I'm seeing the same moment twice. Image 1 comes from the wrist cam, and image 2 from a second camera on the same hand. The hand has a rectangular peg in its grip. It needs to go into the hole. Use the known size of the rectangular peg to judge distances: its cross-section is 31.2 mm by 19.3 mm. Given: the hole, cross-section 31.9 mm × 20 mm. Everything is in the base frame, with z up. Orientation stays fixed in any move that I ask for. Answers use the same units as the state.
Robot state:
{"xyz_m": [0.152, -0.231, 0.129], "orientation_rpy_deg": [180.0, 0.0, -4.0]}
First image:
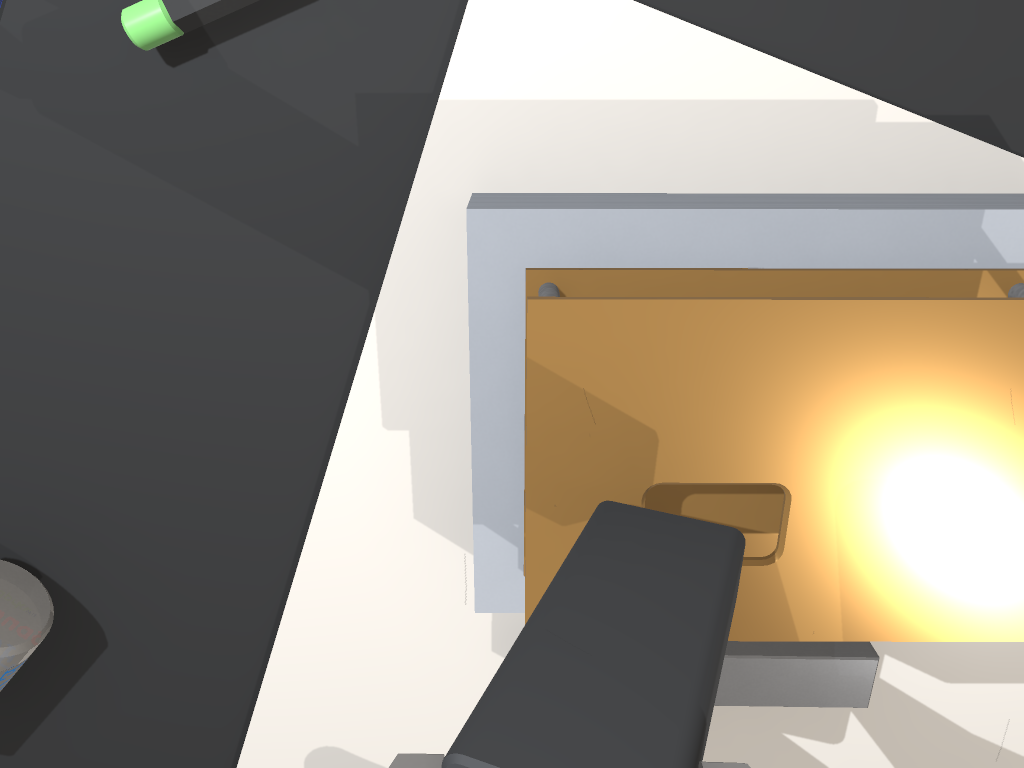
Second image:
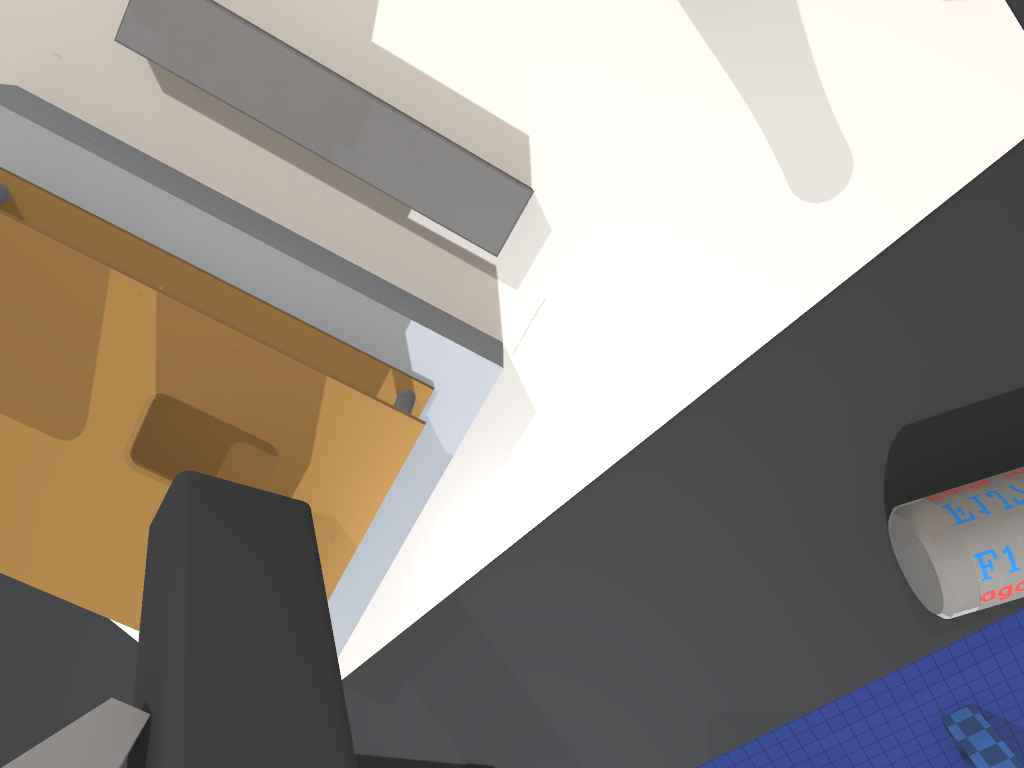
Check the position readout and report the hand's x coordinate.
0.152 m

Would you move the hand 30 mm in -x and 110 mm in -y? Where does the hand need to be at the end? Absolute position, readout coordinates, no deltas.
[0.122, -0.341, 0.129]

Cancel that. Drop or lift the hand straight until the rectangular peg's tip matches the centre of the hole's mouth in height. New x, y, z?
[0.152, -0.231, 0.115]
